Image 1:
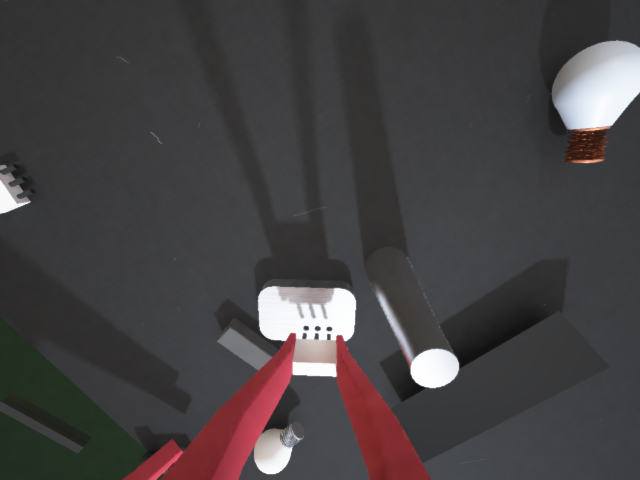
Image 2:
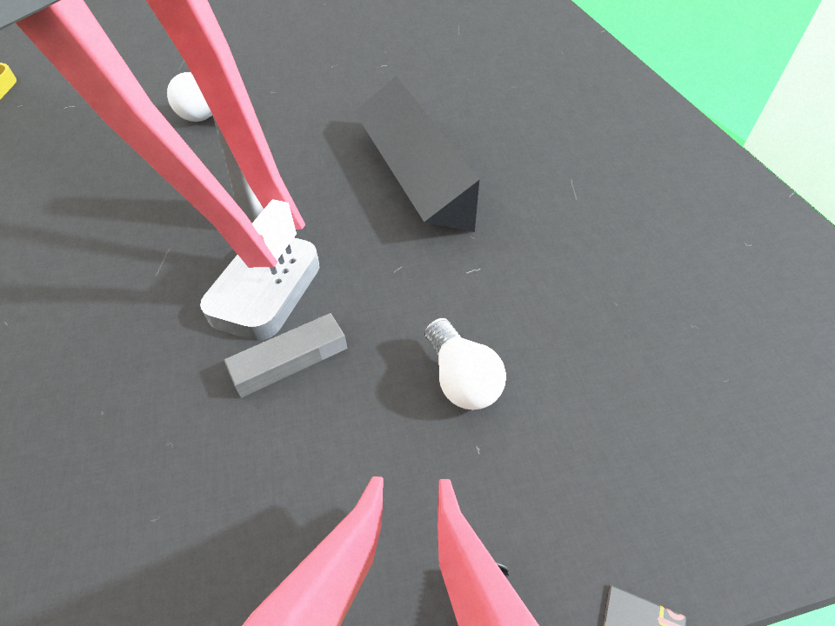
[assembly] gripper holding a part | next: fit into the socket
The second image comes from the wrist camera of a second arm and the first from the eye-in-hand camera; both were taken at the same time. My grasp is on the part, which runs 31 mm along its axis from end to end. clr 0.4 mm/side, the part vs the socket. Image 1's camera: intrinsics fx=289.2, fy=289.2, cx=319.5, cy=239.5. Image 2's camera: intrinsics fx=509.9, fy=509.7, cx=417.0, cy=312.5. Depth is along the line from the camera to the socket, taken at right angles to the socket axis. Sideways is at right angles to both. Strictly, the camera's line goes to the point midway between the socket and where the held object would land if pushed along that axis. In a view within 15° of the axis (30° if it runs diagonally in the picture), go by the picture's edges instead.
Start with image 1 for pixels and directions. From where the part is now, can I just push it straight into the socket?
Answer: Yes. It's lined up and straight, so guide it straight in.
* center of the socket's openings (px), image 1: (317,328)
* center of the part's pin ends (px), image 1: (316,334)
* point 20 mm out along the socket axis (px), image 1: (316,348)
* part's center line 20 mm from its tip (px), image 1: (315,355)
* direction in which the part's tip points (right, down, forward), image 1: [0.03, -0.31, 0.95]
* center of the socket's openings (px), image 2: (284,270)
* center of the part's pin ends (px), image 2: (281,262)
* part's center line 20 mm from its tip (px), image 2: (273,233)
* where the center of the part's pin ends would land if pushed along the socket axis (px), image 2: (284,270)
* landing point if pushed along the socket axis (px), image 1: (317,328)
